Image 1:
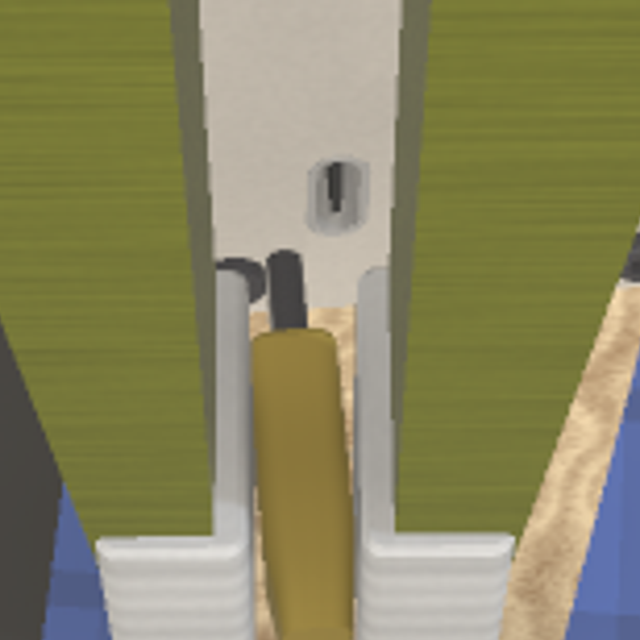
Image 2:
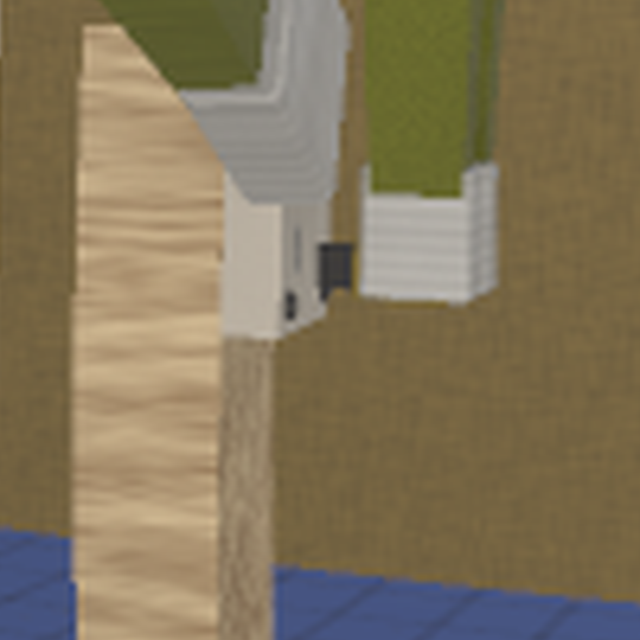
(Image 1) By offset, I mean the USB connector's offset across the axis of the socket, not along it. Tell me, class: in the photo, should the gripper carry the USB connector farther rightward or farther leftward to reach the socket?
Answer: It should carry it farther rightward.
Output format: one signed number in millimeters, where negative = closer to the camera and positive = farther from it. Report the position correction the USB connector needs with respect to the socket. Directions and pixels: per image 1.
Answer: -2
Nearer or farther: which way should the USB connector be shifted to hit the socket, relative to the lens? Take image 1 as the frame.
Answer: Nearer
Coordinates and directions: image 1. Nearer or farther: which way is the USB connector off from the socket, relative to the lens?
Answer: Farther
